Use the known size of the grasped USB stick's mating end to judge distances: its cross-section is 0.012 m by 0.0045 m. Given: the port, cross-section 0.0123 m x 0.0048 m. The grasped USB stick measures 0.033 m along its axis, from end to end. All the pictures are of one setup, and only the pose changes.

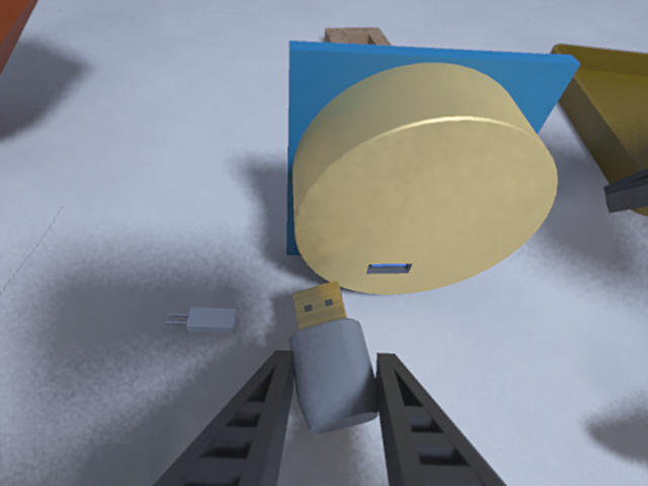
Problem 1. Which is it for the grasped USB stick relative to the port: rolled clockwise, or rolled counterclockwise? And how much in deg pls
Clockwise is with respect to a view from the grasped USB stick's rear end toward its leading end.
17 deg counterclockwise
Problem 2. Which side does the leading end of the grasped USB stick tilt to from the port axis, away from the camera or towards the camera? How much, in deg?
1 deg towards
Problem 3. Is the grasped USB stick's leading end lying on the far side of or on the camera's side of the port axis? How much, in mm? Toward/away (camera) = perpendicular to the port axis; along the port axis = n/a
4.2 mm to the camera's side
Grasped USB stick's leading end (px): (316, 290)
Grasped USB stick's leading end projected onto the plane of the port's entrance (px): (315, 270)
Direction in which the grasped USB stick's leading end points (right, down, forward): [-0.18, -0.77, 0.61]

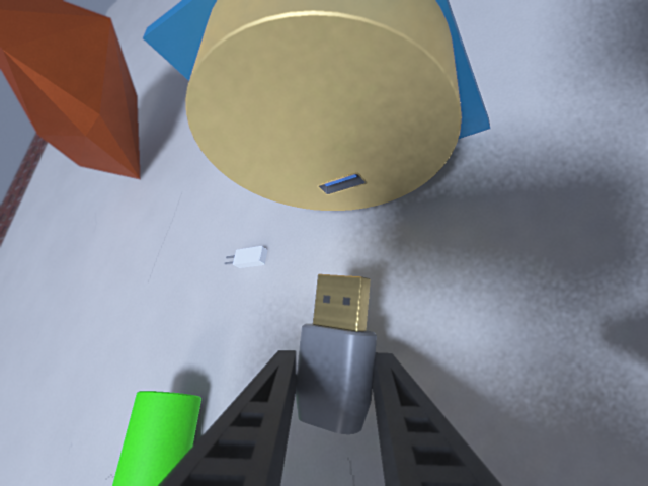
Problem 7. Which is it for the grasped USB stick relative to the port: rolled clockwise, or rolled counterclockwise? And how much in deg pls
2 deg clockwise
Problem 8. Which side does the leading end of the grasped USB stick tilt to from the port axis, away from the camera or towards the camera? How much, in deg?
19 deg towards
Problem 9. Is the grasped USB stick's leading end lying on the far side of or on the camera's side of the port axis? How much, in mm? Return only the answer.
2.2 mm to the camera's side
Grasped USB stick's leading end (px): (343, 276)
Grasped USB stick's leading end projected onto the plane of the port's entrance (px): (347, 180)
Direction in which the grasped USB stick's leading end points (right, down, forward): [0.10, -0.98, 0.14]

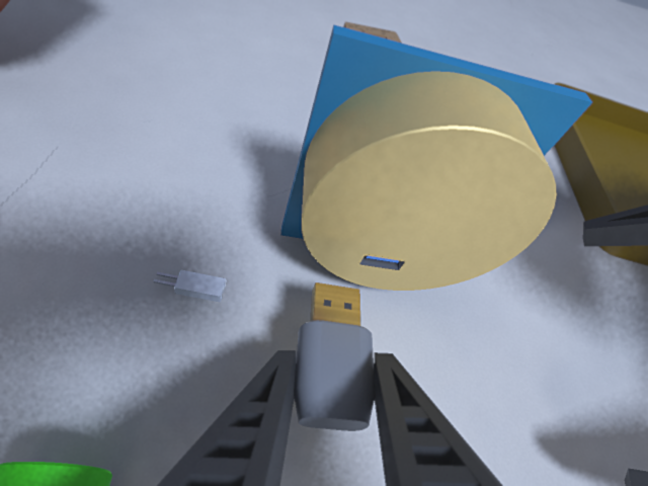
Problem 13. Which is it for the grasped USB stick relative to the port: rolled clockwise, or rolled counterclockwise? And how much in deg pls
1 deg counterclockwise
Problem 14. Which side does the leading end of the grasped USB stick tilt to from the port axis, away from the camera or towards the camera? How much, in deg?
2 deg away
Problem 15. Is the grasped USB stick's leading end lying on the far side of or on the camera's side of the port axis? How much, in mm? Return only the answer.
5.0 mm to the camera's side
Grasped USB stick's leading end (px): (335, 289)
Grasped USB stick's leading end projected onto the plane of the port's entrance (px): (335, 255)
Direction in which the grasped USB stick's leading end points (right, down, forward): [0.03, -0.78, 0.63]

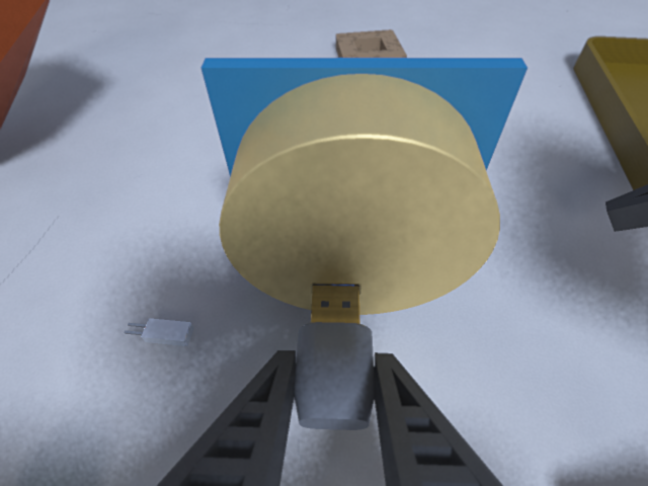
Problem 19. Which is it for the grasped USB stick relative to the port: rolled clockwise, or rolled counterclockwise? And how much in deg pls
0 deg
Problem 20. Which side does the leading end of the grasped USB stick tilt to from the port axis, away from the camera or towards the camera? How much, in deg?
0 deg
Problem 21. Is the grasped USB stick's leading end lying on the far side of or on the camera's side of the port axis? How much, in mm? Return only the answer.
0.0 mm
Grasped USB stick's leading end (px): (335, 289)
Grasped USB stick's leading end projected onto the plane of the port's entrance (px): (335, 289)
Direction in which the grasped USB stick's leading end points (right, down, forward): [0.03, -0.78, 0.63]

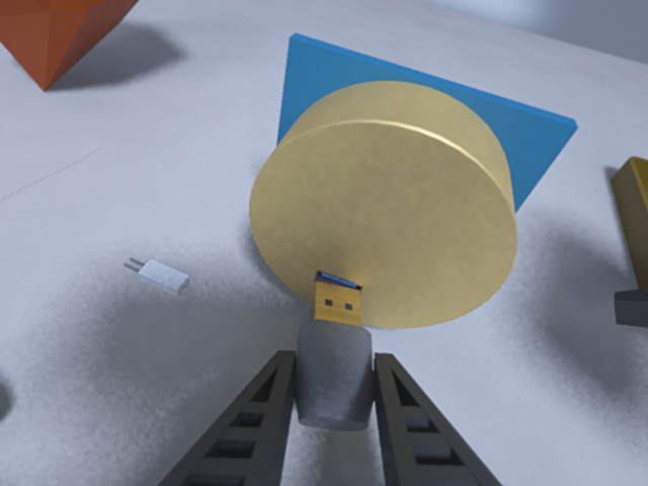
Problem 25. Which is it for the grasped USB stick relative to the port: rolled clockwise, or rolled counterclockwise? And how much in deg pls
9 deg clockwise
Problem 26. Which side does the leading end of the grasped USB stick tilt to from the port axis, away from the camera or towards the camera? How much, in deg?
6 deg towards
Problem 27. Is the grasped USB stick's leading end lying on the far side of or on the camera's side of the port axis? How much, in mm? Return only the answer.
0.0 mm
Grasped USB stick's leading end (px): (335, 289)
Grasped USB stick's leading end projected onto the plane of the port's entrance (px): (337, 284)
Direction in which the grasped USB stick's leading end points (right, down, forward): [0.03, -0.78, 0.63]
